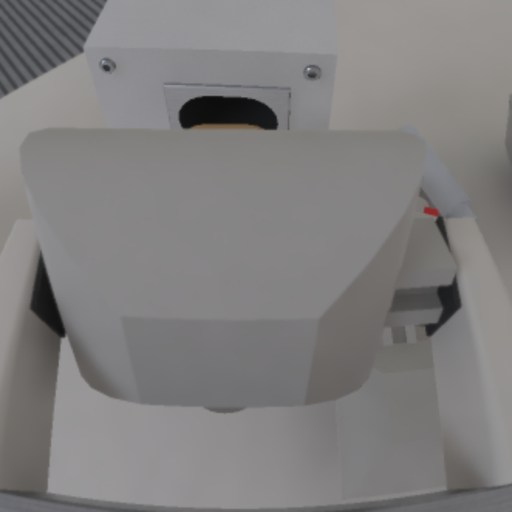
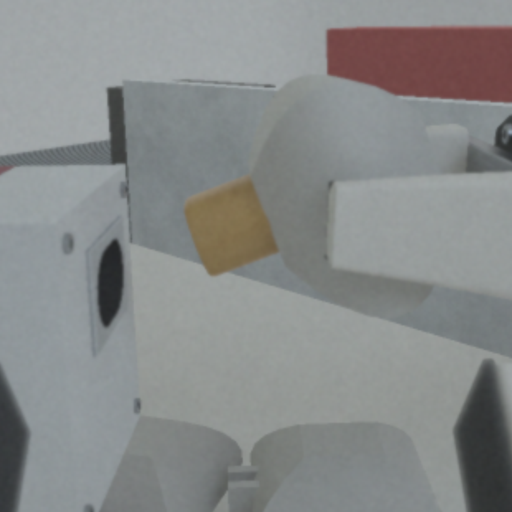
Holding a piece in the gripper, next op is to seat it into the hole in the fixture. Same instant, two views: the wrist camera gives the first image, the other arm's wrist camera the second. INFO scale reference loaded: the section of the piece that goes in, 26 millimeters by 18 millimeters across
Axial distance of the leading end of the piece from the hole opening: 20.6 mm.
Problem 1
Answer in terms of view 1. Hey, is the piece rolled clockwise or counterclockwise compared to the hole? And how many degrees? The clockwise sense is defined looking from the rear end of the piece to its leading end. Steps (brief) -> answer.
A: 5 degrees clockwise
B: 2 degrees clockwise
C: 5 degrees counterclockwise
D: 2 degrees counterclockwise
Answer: Across its leading end, its midline runs from (171, 158) to (281, 158)
Matched to the hole, that would run from (171, 159) to (281, 157)
So it's rolled about 2° clockwise
=> B
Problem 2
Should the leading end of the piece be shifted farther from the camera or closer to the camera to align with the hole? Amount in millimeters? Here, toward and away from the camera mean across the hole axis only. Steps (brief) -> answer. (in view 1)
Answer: View 1: leading end at (226, 158), hole at (227, 121)
View 2: leading end at (198, 237), hole at (111, 282)
Let g be the gap along the axis, d the offset away from view 1's camera, and s the offset to the right in view 1
s ≈ 1.0 mm
In view 1 it looks 8.1 mm out along the axis: 0.73 g + 0.68 d = 8.1
In view 2 it looks -10.2 mm across the axis (down is positive): 0.99 d - 0.16 s = -10.2
Solving: g = 20.5 mm, d = -10.1 mm
=> Farther, 10.1 mm
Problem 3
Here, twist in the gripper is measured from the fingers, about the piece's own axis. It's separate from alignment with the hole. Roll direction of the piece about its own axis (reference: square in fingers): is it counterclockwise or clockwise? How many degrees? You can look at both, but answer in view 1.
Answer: Clockwise, 1 degree
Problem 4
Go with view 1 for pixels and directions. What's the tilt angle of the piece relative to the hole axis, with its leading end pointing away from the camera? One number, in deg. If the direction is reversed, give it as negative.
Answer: 20
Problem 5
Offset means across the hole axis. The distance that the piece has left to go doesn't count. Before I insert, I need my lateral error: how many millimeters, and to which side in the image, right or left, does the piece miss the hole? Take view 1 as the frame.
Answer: 1.0 mm, right
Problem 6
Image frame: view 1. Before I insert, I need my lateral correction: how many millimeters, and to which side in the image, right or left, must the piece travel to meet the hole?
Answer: 1.0 mm, left
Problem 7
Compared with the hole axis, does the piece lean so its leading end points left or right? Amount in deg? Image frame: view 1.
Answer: Left, 3 degrees
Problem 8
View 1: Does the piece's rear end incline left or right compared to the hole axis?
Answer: Right
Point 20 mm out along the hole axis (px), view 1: (218, 182)
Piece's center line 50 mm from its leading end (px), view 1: (221, 337)
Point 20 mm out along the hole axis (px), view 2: (196, 281)
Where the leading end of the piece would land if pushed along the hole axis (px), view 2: (111, 238)
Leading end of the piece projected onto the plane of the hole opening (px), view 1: (236, 94)
